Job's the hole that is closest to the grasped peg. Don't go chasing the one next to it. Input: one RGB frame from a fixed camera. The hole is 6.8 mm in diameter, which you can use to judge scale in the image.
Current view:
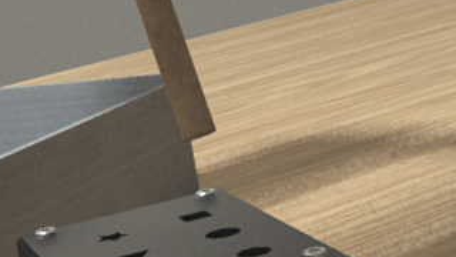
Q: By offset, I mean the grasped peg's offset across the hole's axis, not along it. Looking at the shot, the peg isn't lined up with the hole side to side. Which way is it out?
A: Left
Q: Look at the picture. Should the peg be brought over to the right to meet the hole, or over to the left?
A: right
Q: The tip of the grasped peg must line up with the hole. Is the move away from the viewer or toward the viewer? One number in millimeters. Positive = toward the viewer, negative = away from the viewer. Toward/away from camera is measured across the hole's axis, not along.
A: 1.2
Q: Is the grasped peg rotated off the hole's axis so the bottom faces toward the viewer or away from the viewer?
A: Toward
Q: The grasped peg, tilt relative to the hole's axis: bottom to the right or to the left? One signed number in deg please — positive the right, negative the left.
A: 9.1
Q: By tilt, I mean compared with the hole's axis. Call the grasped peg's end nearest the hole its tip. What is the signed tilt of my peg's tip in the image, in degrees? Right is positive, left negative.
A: 9.1°
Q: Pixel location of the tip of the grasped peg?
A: x=200, y=135
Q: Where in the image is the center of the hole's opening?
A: x=222, y=233
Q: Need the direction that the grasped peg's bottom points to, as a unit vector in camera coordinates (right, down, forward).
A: [0.33, 0.93, -0.17]
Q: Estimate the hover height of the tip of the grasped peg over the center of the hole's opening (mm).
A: 18.6
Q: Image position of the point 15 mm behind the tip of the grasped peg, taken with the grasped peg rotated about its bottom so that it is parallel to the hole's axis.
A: x=186, y=56
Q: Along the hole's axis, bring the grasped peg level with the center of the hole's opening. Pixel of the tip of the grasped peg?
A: x=216, y=232
